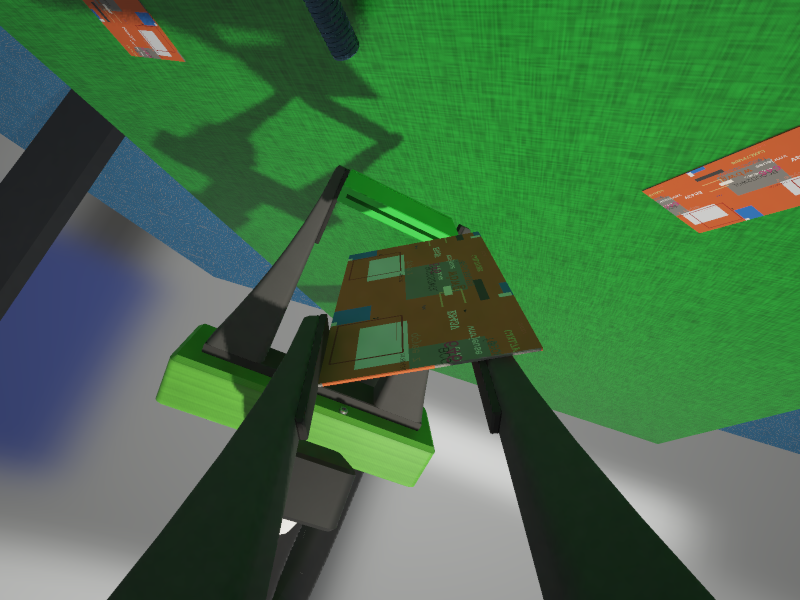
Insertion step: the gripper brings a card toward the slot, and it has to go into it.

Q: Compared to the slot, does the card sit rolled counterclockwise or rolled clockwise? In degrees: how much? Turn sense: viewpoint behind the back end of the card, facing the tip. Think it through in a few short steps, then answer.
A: Across its tip, its midline runs from (353, 255) to (475, 232)
Matched to the slot, that would run from (356, 217) to (466, 269)
So it's rolled about 37° counterclockwise
Final answer: 37 deg counterclockwise
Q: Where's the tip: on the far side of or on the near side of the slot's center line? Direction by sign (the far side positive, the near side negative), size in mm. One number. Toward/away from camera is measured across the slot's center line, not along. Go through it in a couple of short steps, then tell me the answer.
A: Tip at (413, 244), slot at (400, 221)
Gap along the axis ≈ 26.6 mm
Pushed straight in, it lands at (411, 225)
Its miss has a component of 4.0 px to the far side
Scale that way ≈ 2.08 px/mm
Offset = 4.0 / 2.08 = 1.9 mm
Final answer: 1.9
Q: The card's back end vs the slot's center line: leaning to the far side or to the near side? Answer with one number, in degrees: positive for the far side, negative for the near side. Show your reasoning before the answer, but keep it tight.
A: If it were straight, the card would be seen about 20° from end-on
It's seen about 20° from end-on
Its back end leans 20 - 20 = 0°
Final answer: 0
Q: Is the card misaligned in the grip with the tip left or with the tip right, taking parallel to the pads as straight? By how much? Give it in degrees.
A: 1 deg right
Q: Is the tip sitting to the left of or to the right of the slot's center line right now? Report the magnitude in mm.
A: 4.8 mm right
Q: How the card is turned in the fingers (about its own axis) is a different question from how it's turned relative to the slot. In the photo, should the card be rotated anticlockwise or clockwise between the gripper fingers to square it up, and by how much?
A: It should be rotated 10° clockwise between the fingers.
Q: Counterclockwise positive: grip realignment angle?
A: -10°
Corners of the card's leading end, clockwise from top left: (352, 254), (474, 231), (475, 233), (353, 256)
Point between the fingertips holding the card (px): (395, 320)
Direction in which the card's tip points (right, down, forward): [-0.01, -0.45, 0.89]
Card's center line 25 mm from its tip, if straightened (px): (415, 267)
